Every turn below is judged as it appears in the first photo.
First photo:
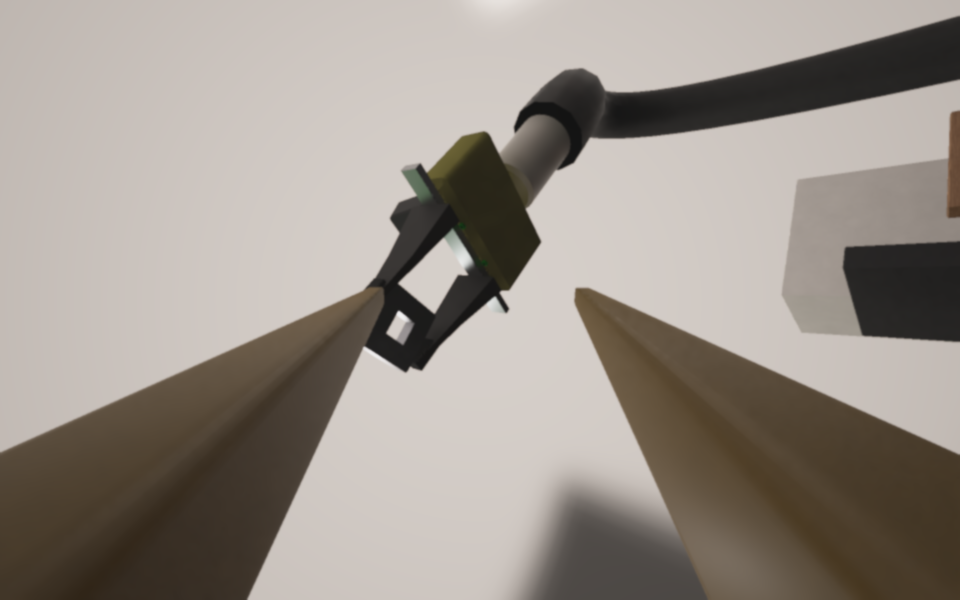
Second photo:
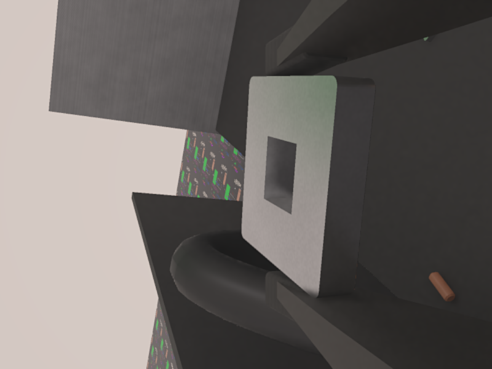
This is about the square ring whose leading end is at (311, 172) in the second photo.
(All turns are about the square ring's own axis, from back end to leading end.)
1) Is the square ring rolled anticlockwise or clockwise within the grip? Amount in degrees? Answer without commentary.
anticlockwise, 12°
